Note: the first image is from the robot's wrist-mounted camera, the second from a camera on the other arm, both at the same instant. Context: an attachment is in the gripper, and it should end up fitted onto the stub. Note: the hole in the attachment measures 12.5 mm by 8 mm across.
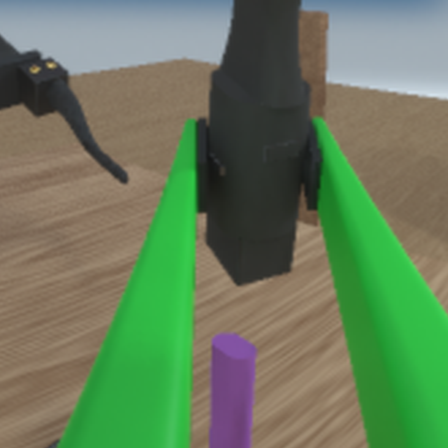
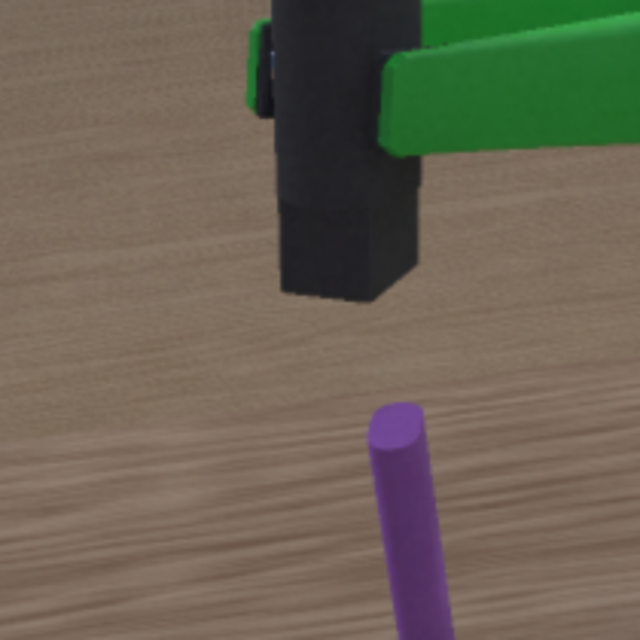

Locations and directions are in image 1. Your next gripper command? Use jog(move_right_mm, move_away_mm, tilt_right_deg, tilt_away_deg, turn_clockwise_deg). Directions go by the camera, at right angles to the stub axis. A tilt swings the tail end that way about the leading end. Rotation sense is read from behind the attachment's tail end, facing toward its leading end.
jog(-2.3, -1.9, -2, 11, -14)
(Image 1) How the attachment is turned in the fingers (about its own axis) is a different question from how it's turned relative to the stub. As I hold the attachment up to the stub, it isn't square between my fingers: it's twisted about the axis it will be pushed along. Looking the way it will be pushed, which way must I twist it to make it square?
Clockwise
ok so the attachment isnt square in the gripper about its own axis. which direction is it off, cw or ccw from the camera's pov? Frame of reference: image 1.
ccw
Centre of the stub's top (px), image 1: (233, 345)
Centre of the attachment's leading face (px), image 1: (247, 257)
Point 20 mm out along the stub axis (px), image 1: (236, 274)
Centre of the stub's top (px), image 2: (395, 425)
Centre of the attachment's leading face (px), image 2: (351, 278)
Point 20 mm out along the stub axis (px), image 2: (376, 299)
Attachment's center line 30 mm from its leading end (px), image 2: (348, 57)
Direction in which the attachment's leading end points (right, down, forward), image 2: [-0.01, 0.96, 0.29]
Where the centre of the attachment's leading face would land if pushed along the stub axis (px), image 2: (374, 426)
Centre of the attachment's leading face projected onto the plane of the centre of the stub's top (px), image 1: (243, 341)
